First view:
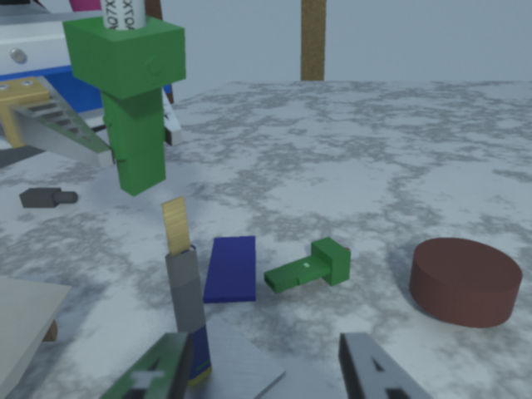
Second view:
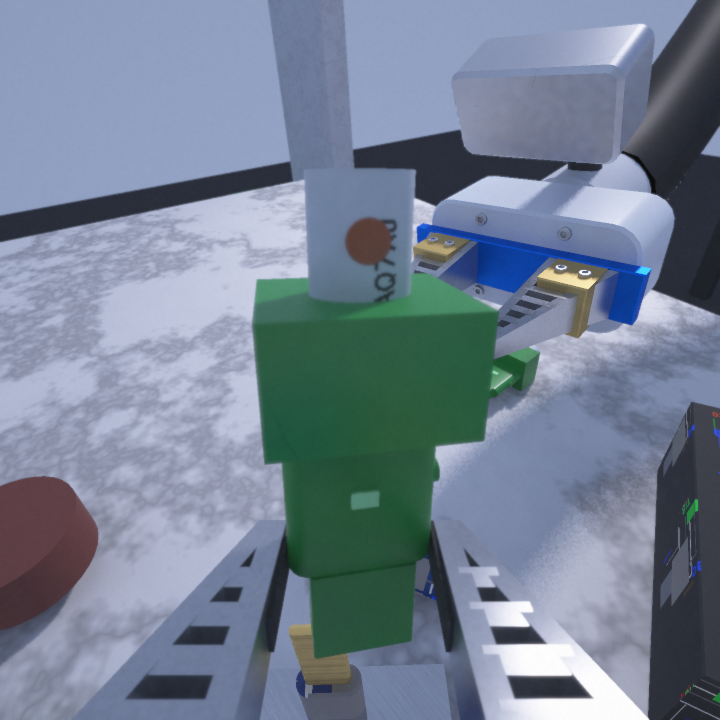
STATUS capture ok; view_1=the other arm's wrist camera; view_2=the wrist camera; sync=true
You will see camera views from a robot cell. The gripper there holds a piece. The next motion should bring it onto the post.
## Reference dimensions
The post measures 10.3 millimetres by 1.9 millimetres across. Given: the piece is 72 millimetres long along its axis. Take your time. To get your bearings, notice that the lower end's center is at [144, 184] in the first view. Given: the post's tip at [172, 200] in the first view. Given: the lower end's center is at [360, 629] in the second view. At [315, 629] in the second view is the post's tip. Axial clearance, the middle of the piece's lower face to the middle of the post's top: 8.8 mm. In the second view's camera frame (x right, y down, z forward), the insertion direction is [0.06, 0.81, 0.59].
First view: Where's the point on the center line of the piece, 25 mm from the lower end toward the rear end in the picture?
[137, 125]
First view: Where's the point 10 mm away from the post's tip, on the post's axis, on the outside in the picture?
[169, 177]
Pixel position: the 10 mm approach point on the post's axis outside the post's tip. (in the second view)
[308, 603]
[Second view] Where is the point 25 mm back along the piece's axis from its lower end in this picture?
[360, 508]
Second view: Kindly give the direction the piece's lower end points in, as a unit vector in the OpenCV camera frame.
[0.00, 0.93, 0.36]
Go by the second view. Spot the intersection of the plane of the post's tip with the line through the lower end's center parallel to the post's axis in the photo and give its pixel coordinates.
[362, 651]
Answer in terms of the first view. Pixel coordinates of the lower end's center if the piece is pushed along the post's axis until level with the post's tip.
[147, 204]
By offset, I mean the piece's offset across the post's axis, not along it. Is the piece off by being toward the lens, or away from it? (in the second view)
Toward the lens, 6.1 mm.
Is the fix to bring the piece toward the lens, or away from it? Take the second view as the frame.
Away from the lens, 6.1 mm.
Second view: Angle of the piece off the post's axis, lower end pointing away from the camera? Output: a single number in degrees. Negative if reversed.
-14
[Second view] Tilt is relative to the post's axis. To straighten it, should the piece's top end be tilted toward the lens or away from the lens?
Toward the lens, 14 degrees.
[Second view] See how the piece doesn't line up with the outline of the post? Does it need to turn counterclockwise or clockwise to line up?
clockwise
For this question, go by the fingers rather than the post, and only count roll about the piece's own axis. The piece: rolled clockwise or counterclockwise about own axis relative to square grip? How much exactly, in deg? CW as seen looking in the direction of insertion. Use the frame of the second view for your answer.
11° counterclockwise
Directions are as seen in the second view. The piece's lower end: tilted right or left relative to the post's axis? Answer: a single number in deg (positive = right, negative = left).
-7
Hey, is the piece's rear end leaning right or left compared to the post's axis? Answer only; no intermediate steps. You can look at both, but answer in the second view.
right
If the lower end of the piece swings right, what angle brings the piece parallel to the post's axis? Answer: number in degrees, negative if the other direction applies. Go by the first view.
+3
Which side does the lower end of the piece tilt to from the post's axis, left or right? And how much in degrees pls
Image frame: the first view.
3° left
